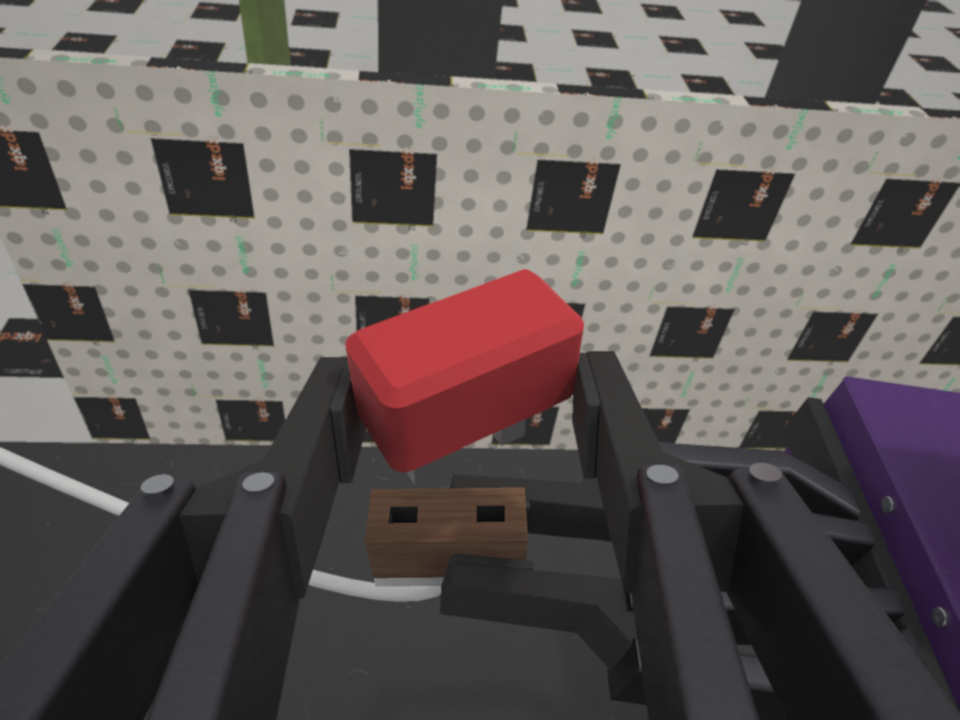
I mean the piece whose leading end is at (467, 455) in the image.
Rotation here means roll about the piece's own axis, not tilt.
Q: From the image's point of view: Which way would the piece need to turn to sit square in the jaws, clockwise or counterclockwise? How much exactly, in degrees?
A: 30 degrees clockwise
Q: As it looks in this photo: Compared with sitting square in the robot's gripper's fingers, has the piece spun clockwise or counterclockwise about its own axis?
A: counterclockwise
